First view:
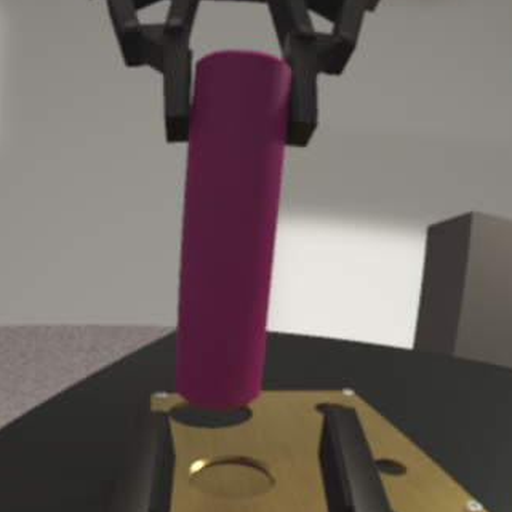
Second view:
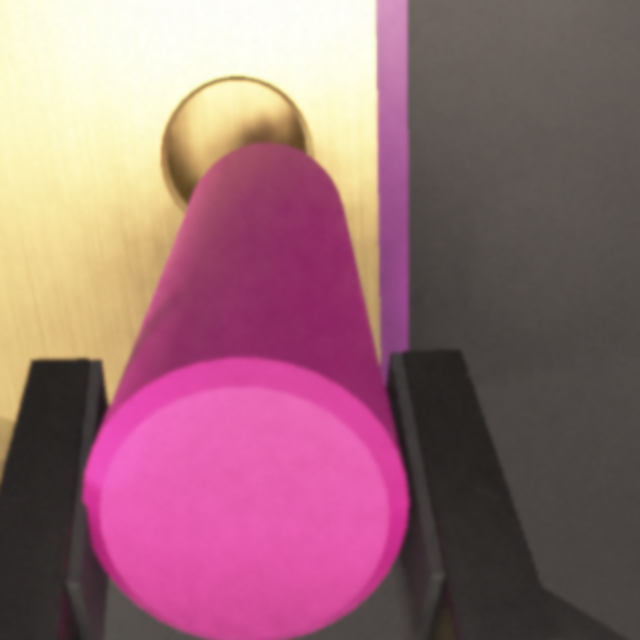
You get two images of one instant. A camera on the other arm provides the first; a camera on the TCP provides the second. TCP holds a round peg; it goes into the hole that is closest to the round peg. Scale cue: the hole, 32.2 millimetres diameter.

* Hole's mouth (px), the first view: (232, 475)
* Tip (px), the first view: (217, 394)
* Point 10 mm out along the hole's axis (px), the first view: (232, 452)
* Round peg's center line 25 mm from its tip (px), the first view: (221, 330)
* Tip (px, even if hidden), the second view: (266, 223)
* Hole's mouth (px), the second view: (236, 158)
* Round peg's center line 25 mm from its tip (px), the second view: (263, 255)
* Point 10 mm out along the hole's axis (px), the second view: (236, 168)
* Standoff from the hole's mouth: 31.4 mm
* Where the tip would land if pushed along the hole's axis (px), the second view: (263, 186)
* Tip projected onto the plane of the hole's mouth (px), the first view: (215, 467)

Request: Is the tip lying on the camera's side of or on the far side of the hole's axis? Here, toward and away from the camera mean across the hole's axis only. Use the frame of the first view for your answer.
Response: Far side

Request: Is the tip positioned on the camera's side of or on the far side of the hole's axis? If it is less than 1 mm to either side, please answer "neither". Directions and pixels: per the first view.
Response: Far side

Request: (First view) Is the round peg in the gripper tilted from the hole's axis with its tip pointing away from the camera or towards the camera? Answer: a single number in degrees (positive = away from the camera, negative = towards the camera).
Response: 1.8

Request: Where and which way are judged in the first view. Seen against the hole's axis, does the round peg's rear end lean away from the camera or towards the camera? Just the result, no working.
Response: Towards

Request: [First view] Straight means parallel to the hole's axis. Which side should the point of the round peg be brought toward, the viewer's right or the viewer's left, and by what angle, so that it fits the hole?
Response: The viewer's right, 2.4°

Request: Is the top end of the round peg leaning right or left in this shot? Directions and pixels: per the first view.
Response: Right.

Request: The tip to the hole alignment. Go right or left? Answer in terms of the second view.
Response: Left
